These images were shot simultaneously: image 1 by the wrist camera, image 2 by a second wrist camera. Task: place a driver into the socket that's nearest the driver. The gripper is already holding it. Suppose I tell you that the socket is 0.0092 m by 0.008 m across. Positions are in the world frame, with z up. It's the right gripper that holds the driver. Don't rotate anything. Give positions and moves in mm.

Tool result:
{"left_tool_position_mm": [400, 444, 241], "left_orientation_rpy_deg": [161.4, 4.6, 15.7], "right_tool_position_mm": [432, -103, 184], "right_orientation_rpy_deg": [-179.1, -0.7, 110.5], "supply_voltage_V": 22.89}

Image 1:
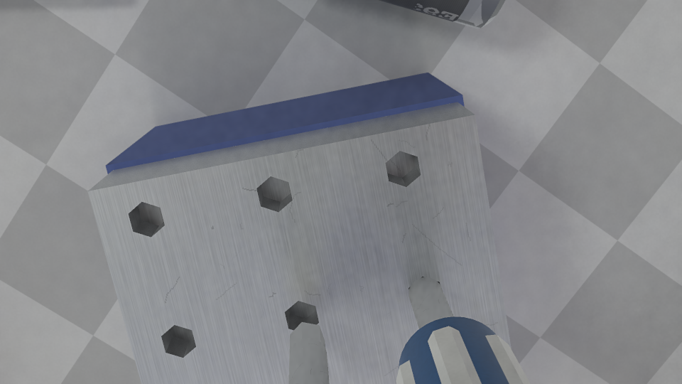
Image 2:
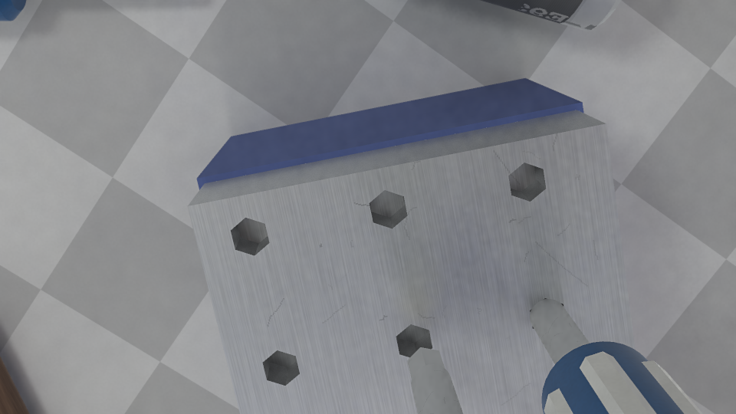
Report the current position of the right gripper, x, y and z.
[432, -103, 184]
